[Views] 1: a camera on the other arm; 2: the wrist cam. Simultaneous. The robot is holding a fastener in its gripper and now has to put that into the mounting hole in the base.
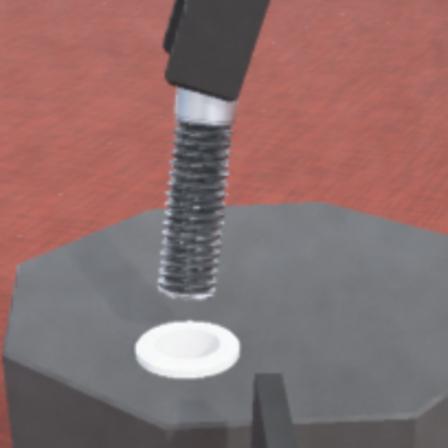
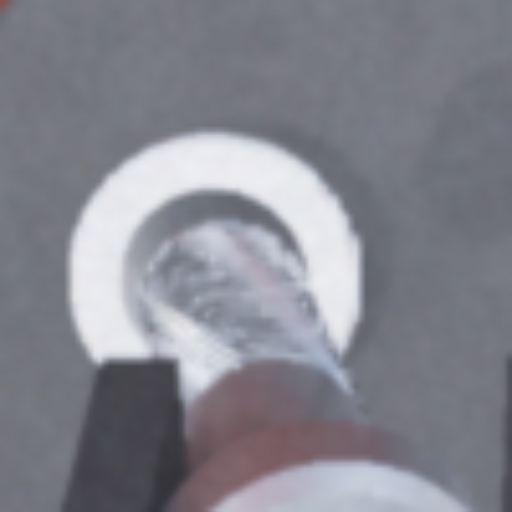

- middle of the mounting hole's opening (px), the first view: [187, 343]
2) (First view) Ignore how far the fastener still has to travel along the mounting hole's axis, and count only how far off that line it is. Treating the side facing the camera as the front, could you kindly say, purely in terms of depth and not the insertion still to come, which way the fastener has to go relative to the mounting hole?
Toward the front
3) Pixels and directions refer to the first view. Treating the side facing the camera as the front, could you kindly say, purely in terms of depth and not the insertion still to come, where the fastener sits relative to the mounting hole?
Behind it
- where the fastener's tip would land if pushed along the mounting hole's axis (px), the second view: [238, 282]
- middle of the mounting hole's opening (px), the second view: [214, 282]
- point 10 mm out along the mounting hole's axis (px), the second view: [196, 305]
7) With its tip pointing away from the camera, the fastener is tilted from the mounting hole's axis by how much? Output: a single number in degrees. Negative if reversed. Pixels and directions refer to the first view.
-11
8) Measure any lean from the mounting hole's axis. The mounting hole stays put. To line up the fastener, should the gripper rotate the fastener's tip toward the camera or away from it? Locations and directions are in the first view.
Rotate the tip 11° away from the camera.
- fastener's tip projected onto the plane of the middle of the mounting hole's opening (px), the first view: [187, 339]
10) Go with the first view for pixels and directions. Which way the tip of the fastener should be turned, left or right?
It should be turned to the right.
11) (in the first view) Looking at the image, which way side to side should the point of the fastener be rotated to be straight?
Right
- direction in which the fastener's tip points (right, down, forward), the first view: [-0.09, 0.93, 0.36]
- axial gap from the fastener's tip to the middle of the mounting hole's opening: 9 mm
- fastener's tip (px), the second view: [223, 302]
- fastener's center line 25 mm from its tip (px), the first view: [202, 138]
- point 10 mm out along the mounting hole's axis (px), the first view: [186, 289]
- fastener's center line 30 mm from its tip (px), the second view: [278, 465]
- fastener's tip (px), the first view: [186, 292]
